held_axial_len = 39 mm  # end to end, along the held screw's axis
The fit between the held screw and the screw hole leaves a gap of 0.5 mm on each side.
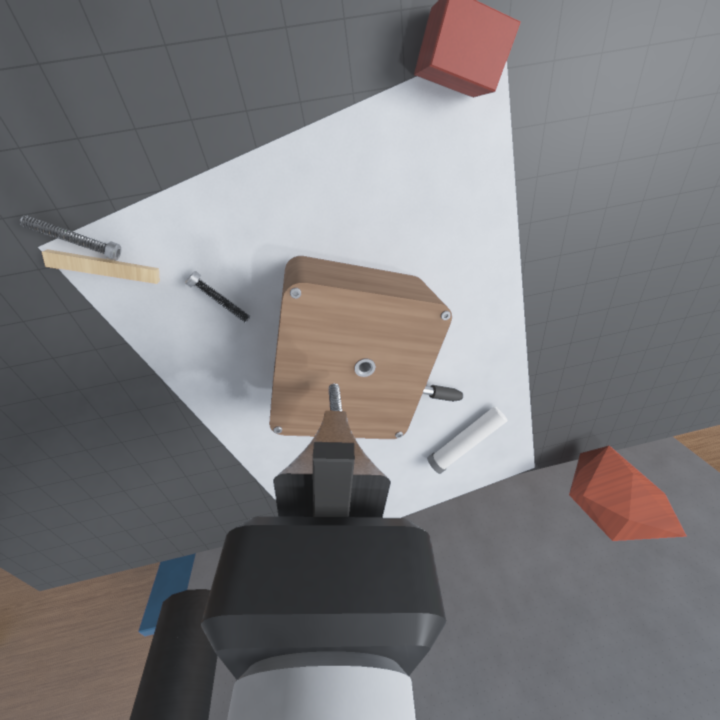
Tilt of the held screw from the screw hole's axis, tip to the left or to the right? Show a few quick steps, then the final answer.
Tip at (333, 387)
10 mm back along its center line: (335, 400)
If it were straight, that would be at (335, 399)
The difference has a component of 1.1 px to the left
At about 1.96 px/mm, that's 1.1 / 1.96 = 0.6 mm
Its tail end leans asin(0.6 / 10) = 3° that way, so its tip points to the right
=> Right
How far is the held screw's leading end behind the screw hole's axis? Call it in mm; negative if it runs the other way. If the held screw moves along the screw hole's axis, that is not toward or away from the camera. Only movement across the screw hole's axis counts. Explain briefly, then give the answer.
Tip at (333, 387), screw hole at (365, 368)
Gap along the axis ≈ 9.7 mm
Pushed straight in, it lands at (332, 376)
Its miss has a component of 0.3 px away from the viewer
Scale that way ≈ 1.44 px/mm
Offset = 0.3 / 1.44 = 0.2 mm
=> 0.2
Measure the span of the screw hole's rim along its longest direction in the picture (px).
12
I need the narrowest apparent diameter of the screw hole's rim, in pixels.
10
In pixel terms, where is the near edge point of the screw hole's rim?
(364, 363)
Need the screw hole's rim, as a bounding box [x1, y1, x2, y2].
[359, 363, 371, 373]
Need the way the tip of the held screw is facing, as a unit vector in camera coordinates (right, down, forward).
[-0.12, -0.61, 0.78]
